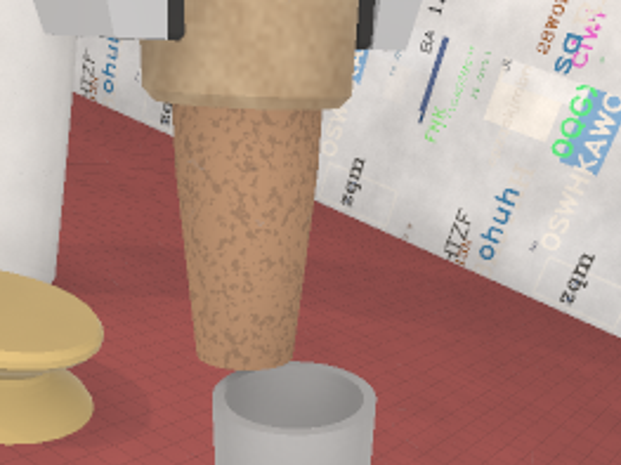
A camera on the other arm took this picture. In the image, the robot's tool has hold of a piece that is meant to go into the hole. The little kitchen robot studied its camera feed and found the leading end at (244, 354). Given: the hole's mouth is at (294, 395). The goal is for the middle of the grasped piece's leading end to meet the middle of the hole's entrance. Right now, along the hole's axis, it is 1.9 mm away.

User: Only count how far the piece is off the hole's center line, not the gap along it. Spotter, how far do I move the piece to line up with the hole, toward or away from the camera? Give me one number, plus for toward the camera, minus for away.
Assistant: +6.4 mm
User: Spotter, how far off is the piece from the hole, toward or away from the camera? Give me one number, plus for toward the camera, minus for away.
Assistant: -6.4 mm
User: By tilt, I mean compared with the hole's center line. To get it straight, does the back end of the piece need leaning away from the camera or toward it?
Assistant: Toward the camera
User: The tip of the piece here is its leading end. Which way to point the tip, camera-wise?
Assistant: Away from the camera.
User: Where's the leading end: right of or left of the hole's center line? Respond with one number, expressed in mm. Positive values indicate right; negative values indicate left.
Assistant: -5.5
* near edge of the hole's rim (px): (296, 428)
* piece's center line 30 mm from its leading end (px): (248, 39)
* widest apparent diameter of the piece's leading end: 95 px
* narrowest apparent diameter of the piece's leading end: 30 px
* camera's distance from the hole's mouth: 9.0 cm
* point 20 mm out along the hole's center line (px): (298, 199)
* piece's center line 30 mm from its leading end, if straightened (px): (238, 40)
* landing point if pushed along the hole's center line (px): (245, 370)
